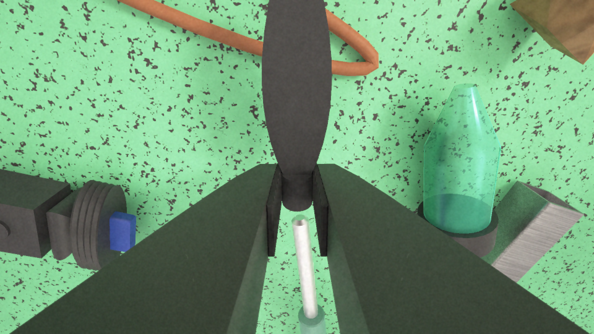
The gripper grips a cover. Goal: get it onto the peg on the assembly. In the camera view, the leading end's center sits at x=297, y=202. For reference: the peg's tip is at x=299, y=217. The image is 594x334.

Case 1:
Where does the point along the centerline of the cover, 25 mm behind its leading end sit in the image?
x=297, y=147
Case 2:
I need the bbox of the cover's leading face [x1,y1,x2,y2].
[282, 192, 312, 212]
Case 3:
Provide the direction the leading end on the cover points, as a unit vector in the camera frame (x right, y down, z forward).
[0.00, 0.84, 0.54]
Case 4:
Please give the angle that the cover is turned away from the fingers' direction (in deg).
72.8°
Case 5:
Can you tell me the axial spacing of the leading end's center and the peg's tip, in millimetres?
9.4 mm
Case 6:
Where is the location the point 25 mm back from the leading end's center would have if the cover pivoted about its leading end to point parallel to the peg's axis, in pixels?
x=290, y=145
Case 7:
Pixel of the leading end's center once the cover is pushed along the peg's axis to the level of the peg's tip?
x=299, y=220
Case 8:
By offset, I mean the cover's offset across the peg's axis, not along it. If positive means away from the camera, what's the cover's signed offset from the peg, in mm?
-2.3 mm
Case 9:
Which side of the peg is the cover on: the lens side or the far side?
the lens side
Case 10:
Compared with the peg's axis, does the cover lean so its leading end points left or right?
Left
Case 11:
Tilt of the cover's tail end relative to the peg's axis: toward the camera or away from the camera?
Toward
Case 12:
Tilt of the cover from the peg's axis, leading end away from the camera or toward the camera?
Away
